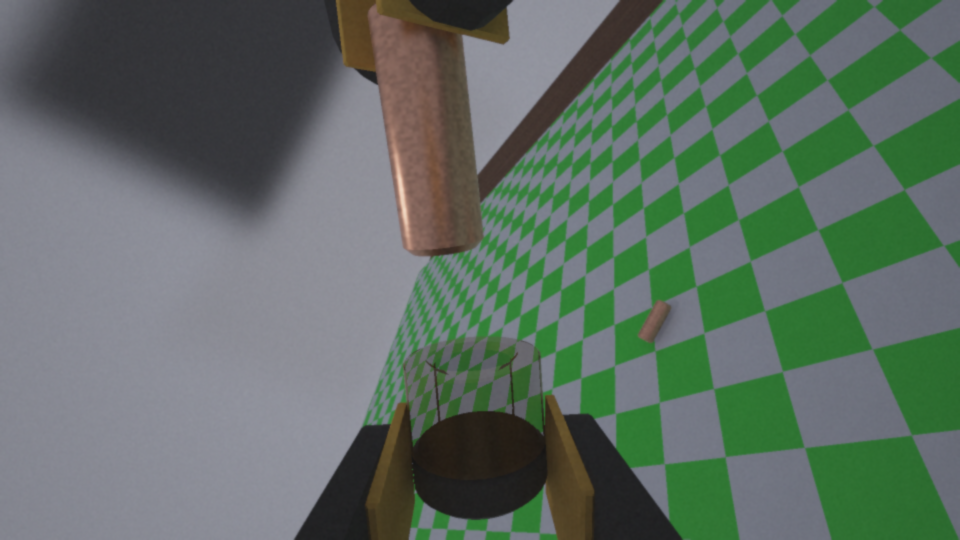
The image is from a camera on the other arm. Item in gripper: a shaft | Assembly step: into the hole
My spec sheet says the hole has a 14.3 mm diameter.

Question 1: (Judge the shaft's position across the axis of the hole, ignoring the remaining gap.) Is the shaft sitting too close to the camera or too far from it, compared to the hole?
Too close

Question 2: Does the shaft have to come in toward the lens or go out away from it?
out

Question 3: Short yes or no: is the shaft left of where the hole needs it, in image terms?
Yes

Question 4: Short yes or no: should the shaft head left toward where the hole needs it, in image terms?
No

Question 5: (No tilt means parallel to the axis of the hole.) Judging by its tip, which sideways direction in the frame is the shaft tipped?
Right

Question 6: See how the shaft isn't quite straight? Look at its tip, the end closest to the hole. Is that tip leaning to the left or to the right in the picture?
Right

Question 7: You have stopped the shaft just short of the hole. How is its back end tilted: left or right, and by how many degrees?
Left, 2.5°

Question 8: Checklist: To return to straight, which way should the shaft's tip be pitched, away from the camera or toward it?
The tip should be pitched 6.5° toward the camera.
